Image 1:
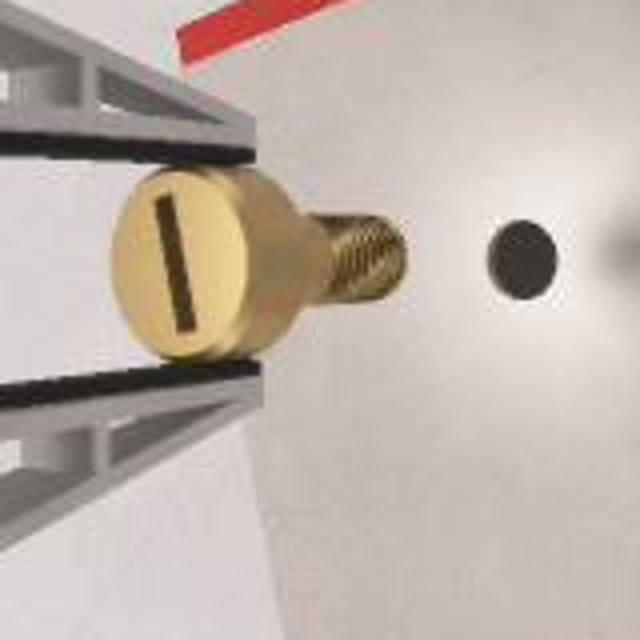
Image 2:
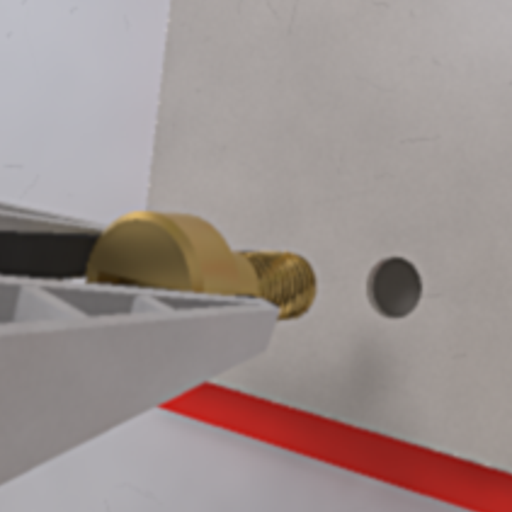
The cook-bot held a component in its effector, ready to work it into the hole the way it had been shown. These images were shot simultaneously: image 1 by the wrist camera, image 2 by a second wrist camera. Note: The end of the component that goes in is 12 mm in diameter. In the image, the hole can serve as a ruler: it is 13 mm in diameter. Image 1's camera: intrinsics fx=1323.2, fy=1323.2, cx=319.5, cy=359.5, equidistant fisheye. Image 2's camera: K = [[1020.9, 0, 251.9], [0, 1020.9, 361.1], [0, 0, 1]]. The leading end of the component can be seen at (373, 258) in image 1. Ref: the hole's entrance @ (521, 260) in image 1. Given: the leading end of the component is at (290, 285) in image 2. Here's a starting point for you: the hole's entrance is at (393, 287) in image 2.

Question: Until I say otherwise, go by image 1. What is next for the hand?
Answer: Shift the component 0.8 mm down in the image and 1.5 mm towards the camera. Then push it straight in.
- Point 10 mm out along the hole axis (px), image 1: (492, 261)
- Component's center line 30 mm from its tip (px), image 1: (231, 262)
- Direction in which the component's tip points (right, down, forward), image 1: [0.58, -0.08, 0.81]
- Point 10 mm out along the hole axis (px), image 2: (369, 288)
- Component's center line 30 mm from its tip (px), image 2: (179, 289)
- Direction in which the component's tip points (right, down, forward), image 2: [0.58, -0.08, 0.81]
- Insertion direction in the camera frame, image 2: [0.58, -0.08, 0.81]
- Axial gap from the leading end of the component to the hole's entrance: 40.9 mm
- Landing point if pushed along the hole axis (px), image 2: (399, 282)
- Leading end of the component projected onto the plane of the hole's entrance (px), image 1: (512, 255)
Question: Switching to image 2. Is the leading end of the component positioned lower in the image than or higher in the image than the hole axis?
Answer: Higher
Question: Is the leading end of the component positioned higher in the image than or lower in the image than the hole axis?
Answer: Higher
